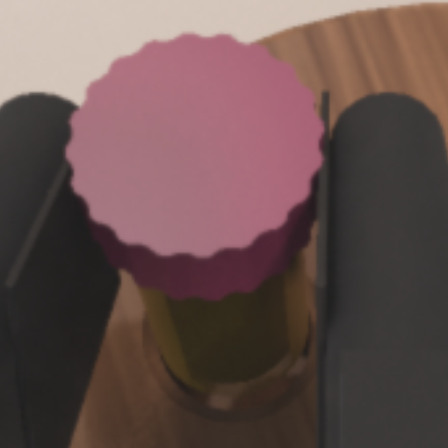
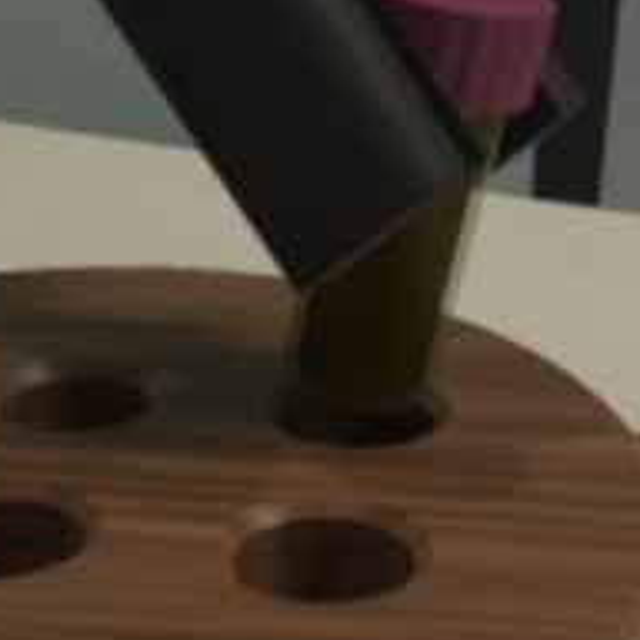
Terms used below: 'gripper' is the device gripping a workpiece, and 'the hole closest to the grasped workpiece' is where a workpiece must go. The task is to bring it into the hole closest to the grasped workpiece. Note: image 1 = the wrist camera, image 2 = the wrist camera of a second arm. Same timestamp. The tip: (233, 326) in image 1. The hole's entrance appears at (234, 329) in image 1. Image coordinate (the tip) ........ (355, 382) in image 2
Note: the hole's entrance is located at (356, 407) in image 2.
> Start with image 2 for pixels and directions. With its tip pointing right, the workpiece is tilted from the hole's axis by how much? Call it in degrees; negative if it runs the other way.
-11
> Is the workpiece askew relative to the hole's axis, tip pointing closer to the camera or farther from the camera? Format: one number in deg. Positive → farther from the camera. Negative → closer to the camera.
+2
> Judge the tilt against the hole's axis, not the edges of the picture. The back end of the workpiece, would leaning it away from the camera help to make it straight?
Yes
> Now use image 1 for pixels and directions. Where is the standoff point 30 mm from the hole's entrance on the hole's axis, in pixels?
(223, 276)
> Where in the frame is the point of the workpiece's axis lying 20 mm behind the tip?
(219, 257)
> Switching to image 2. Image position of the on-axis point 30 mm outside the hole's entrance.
(363, 152)
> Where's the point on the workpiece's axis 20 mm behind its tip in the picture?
(393, 220)
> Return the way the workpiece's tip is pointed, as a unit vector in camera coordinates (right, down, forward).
[-0.16, 0.80, 0.58]
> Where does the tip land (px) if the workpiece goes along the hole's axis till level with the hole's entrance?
(355, 407)
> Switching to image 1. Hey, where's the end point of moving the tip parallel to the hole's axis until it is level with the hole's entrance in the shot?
(233, 331)
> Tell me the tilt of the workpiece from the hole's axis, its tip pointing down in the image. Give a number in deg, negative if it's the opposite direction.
+11
